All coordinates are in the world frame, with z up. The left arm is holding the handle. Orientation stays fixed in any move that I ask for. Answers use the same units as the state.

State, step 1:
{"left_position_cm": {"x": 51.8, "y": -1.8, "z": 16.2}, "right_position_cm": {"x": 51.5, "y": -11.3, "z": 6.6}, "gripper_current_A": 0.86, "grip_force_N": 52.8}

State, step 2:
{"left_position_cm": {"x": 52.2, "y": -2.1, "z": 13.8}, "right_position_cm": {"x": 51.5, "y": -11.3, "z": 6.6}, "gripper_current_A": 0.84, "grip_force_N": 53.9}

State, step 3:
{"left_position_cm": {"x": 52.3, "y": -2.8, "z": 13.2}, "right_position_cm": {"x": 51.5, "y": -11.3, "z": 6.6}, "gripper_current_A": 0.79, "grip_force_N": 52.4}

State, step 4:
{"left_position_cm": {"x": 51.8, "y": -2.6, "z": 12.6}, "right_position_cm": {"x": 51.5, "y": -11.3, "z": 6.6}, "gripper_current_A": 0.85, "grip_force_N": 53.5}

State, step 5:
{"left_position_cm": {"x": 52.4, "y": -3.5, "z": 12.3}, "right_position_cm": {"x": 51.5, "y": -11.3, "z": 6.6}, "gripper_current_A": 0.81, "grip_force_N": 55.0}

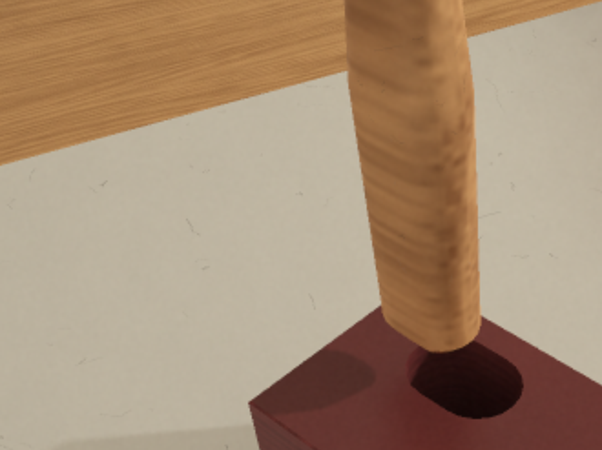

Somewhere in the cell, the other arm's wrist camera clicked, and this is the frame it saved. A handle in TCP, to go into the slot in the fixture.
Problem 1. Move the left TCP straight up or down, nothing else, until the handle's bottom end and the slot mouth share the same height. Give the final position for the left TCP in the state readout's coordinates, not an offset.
{"x": 52.4, "y": -3.5, "z": 11.6}
